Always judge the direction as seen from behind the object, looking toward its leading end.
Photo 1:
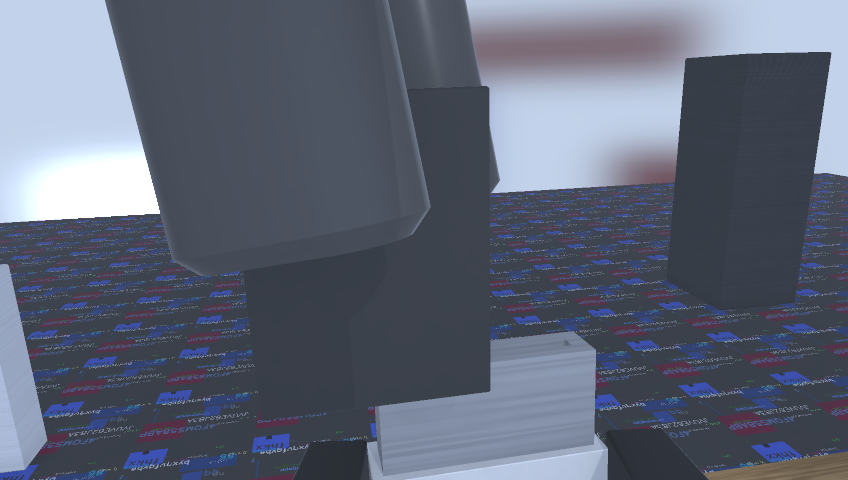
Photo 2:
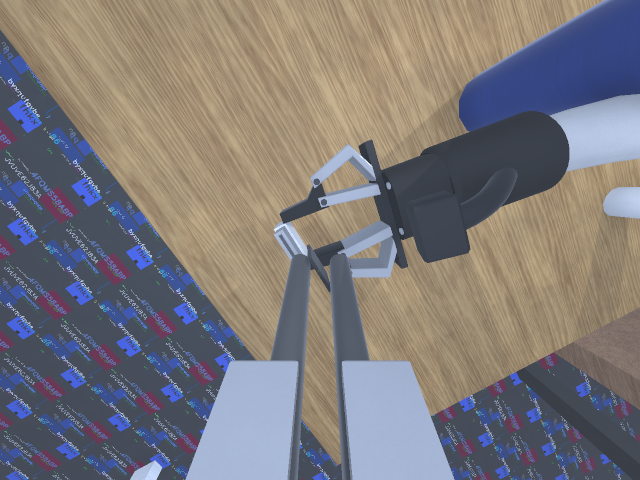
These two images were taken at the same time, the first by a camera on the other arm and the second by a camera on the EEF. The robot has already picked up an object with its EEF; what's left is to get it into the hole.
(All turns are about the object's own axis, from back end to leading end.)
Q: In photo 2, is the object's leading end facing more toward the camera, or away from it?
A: away
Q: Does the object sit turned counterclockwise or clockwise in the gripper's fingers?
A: counterclockwise
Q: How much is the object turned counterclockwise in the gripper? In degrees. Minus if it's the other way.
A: 30.1
